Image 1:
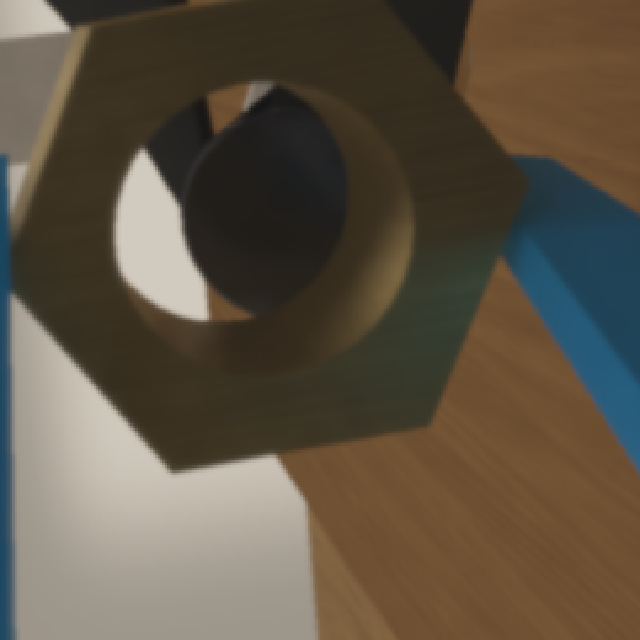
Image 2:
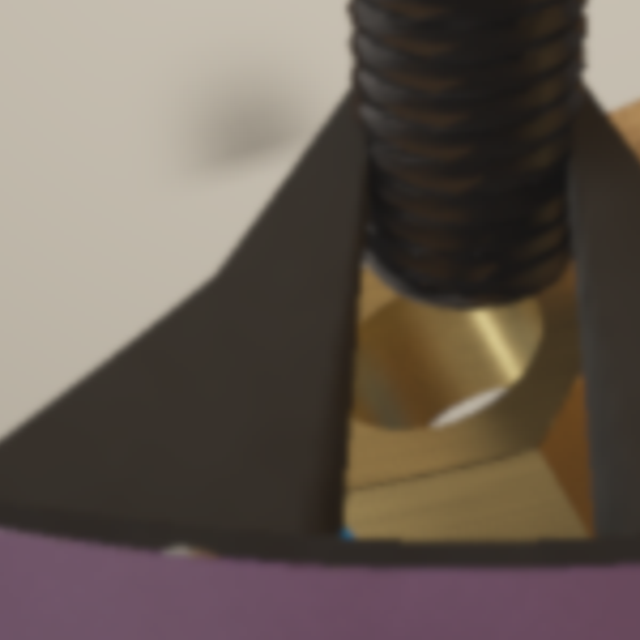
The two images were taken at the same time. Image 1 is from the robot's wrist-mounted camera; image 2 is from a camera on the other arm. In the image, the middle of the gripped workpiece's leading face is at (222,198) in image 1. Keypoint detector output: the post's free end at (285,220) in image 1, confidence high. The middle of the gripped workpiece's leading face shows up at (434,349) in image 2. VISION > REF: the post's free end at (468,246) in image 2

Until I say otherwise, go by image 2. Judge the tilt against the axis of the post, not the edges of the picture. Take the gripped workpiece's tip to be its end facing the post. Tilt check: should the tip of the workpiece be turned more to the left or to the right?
right

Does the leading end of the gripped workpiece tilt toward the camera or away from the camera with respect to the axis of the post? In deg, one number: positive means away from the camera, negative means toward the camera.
1.5

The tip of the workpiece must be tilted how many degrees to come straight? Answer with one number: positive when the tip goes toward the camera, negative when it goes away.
+1.5°

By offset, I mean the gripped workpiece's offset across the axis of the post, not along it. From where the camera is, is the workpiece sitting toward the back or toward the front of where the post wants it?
front

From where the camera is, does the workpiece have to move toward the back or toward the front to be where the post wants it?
back
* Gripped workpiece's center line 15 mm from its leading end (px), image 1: (251,221)
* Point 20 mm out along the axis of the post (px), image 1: (253,269)
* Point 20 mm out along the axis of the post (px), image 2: (468,371)
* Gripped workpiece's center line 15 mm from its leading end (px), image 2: (482,432)
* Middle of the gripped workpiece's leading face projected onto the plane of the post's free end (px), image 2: (432,276)
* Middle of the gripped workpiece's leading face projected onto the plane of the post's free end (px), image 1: (243,176)

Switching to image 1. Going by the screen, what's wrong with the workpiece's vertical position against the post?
It's high
